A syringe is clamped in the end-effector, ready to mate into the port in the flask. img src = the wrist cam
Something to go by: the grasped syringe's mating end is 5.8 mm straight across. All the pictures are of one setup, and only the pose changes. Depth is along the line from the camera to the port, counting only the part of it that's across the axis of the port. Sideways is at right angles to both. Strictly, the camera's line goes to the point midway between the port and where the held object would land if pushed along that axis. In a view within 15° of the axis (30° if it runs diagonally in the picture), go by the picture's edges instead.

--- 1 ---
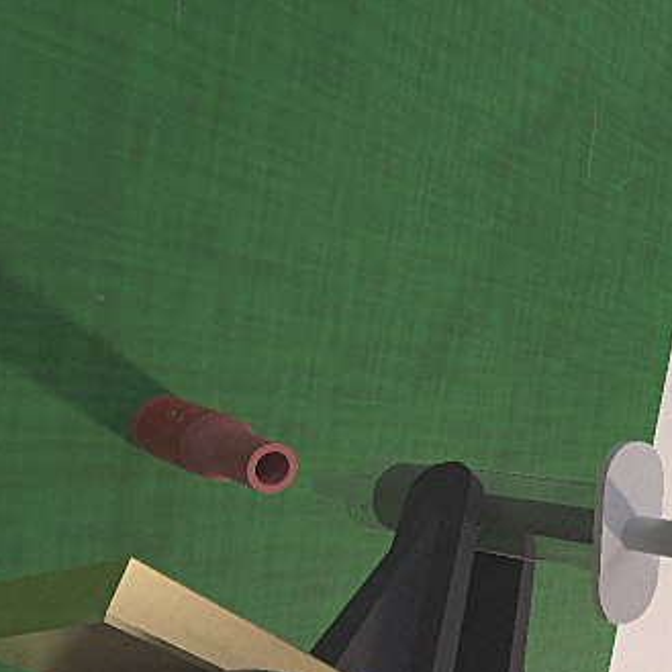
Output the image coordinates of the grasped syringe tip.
(323, 484)

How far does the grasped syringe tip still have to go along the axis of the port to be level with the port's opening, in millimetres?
21.6 mm

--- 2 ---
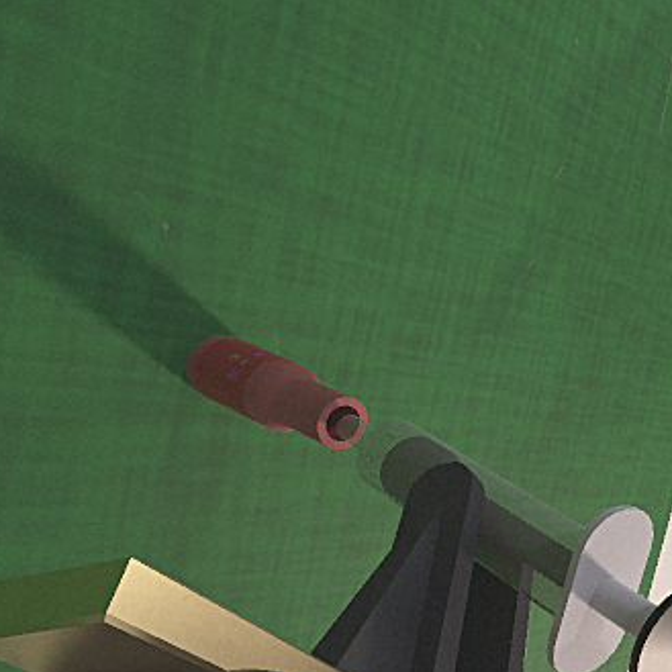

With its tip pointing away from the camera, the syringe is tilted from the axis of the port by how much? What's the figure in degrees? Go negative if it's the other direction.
2.4

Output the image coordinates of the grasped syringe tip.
(348, 425)

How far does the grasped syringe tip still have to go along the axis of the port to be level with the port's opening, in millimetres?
1.8 mm

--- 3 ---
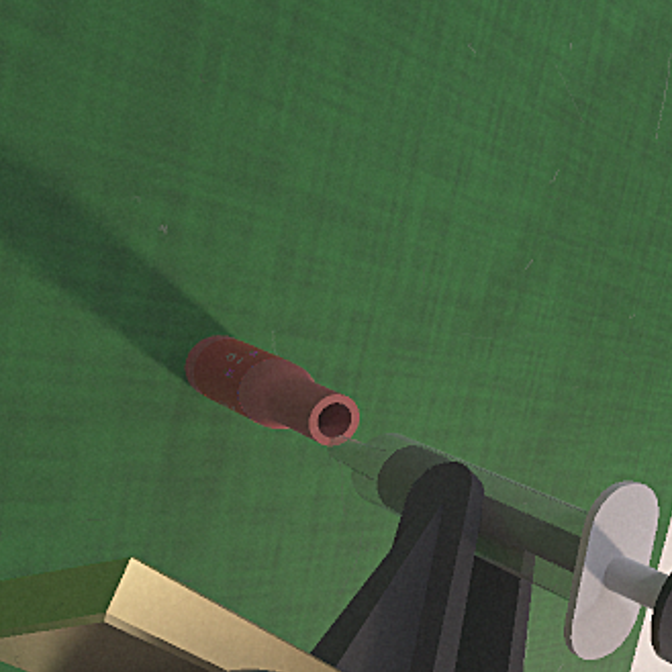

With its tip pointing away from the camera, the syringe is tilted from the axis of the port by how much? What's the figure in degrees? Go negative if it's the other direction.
1.7

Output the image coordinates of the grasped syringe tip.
(338, 447)

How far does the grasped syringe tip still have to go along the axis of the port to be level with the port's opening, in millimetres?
6.3 mm

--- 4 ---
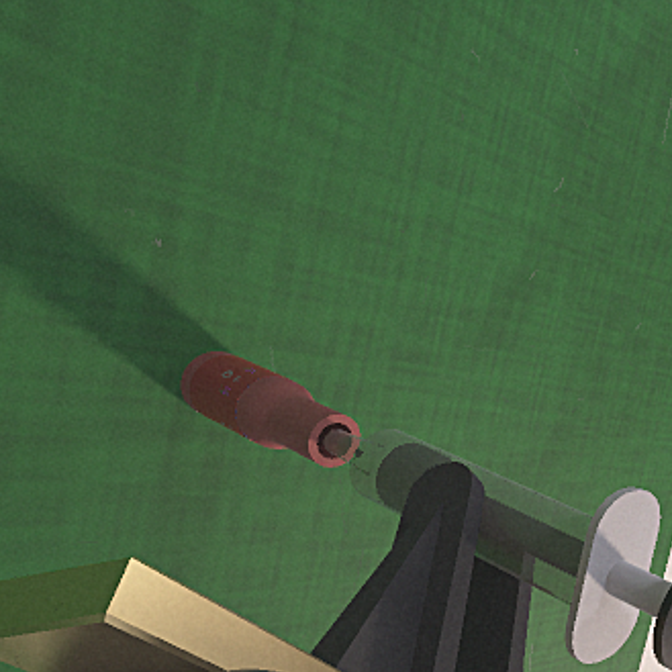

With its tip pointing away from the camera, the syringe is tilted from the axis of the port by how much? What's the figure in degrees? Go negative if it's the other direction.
0.0

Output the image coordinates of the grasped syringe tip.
(335, 441)

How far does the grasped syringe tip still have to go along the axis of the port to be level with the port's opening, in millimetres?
0.2 mm

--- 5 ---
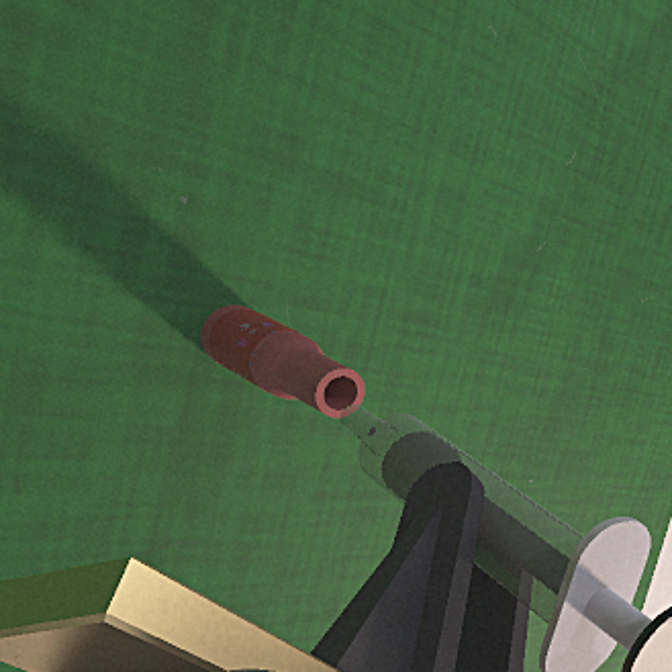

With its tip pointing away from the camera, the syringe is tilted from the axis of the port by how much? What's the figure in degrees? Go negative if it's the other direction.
0.3

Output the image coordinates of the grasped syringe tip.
(352, 416)

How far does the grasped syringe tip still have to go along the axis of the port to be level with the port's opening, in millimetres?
11.7 mm

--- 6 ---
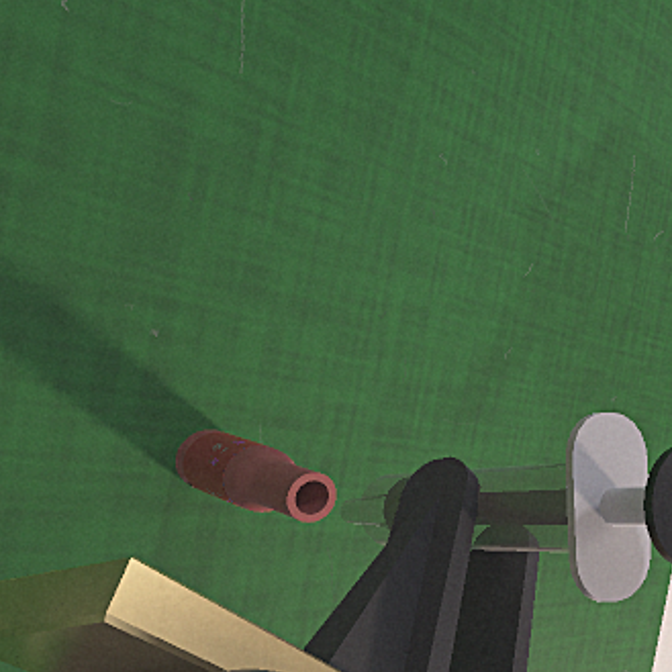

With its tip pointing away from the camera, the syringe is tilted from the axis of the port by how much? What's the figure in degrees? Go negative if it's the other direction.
7.9

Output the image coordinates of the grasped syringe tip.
(351, 511)

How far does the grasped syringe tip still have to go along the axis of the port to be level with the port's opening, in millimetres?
15.9 mm
